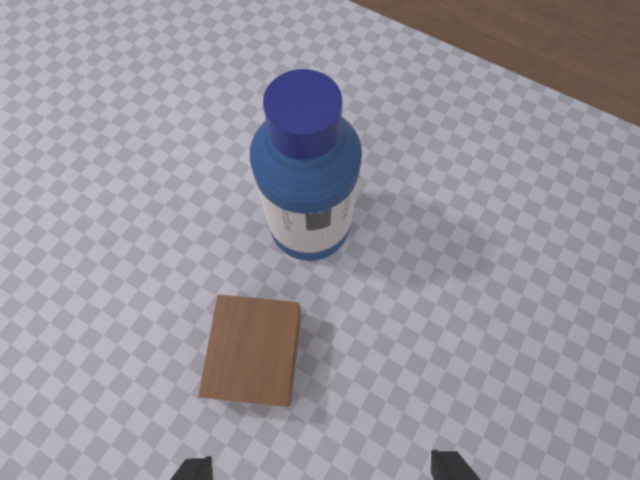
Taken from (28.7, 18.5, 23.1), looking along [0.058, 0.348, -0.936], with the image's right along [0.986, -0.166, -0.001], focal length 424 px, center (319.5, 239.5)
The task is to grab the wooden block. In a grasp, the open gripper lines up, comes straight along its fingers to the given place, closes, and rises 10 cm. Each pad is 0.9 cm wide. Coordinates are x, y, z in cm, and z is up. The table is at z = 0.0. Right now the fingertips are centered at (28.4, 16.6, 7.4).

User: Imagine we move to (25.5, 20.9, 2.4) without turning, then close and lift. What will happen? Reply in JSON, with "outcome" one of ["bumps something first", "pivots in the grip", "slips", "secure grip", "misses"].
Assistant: {"outcome": "secure grip"}
